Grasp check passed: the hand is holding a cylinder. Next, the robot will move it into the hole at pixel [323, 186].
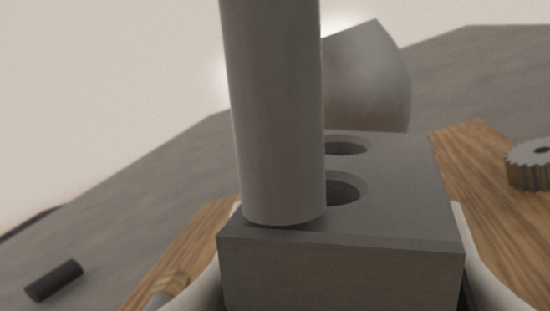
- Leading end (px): (284, 207)
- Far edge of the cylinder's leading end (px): (286, 193)
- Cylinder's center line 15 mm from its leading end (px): (277, 106)
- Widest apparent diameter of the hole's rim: 75 px
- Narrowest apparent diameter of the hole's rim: 30 px
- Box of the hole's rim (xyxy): [285, 172, 360, 202]
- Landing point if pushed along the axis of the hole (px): (285, 216)

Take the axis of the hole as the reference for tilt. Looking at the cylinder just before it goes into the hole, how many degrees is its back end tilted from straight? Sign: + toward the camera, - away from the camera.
-3.9°

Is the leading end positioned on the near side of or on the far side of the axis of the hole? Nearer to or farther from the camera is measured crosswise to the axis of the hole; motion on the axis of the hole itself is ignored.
Near side

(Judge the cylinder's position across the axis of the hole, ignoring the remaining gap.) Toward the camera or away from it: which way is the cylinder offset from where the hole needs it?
Toward

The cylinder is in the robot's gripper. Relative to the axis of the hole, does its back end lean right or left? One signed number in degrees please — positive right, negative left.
-1.3

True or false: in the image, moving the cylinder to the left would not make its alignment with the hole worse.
False

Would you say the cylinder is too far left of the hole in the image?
Yes
